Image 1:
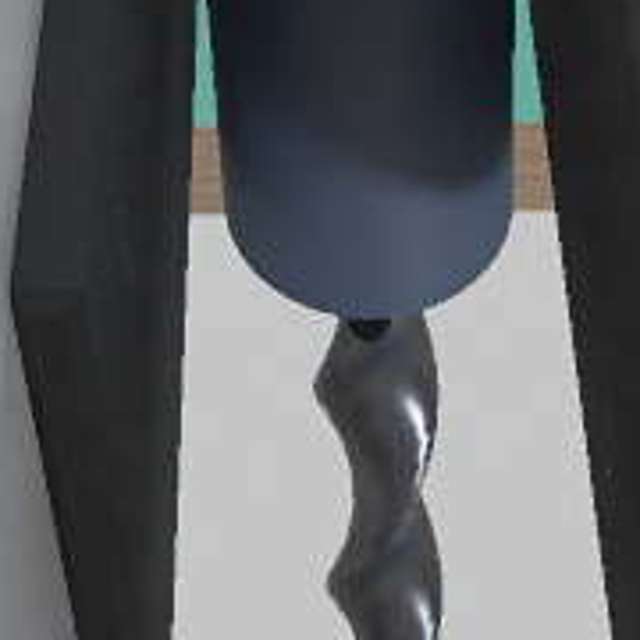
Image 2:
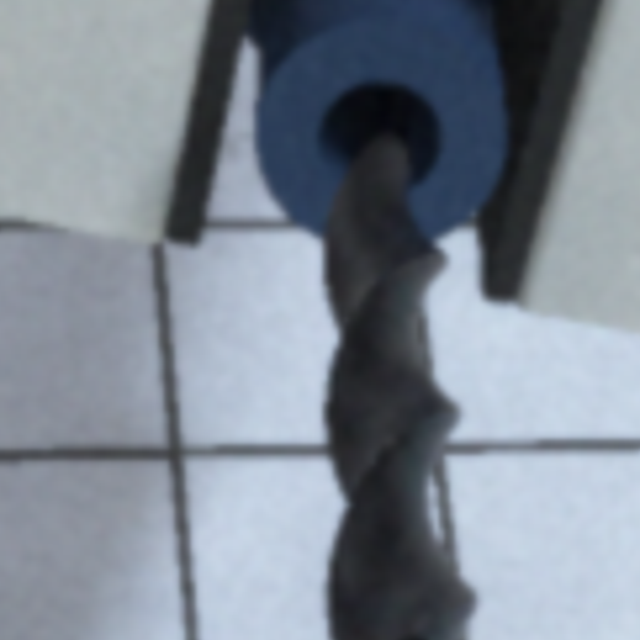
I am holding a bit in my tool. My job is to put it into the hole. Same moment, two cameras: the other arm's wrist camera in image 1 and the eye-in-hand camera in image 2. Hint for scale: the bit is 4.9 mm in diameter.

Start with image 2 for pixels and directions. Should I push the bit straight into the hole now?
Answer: Yes. It's lined up and straight, so slide it straight in.
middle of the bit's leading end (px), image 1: [370, 285]
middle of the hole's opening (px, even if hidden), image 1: [368, 193]
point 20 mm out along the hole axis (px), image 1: [382, 538]
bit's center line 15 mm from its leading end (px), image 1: [381, 537]
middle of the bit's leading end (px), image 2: [381, 189]
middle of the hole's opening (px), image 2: [380, 139]
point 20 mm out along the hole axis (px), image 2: [390, 363]
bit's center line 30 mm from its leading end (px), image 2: [401, 579]
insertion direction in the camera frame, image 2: [-0.01, -0.55, 0.83]
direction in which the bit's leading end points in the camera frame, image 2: [-0.01, -0.55, 0.83]
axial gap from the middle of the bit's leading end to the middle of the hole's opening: 5 mm
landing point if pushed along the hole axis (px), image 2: [379, 139]
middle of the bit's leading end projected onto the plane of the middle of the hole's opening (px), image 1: [367, 193]
